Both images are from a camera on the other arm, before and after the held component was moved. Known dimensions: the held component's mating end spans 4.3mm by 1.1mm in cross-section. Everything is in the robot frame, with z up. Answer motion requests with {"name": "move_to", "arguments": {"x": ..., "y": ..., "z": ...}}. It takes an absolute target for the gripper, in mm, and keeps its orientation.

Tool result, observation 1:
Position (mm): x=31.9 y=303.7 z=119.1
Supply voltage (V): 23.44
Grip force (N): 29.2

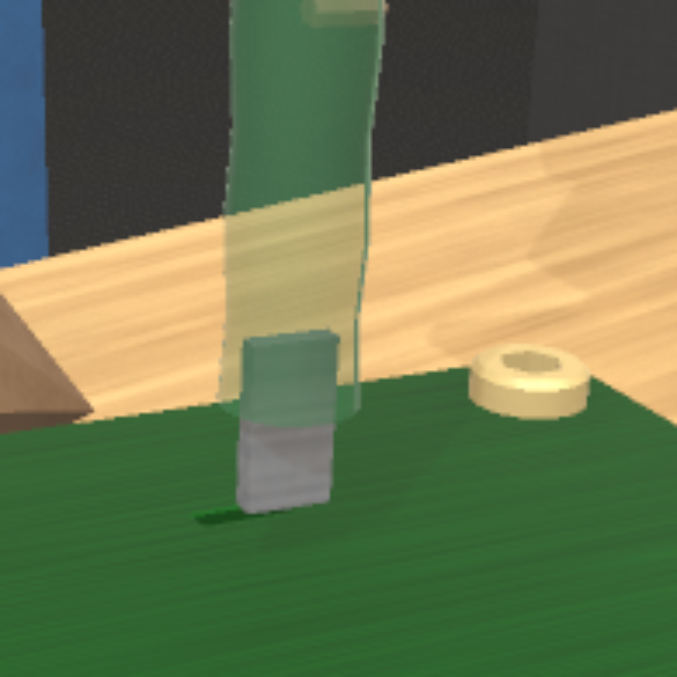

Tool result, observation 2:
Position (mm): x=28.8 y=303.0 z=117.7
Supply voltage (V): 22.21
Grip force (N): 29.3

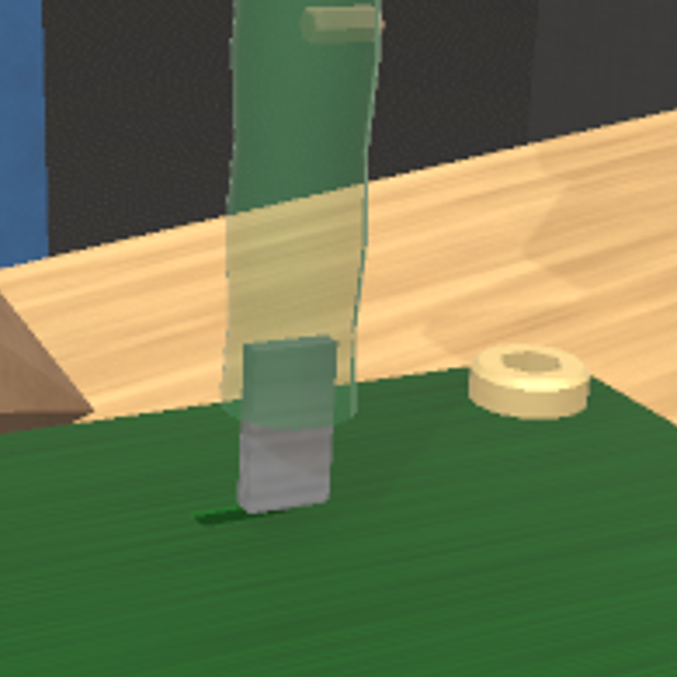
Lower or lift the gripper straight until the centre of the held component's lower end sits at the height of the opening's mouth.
{"name": "move_to", "arguments": {"x": 28.8, "y": 303.0, "z": 116.1}}
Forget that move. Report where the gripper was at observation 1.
x=31.9 y=303.7 z=119.1
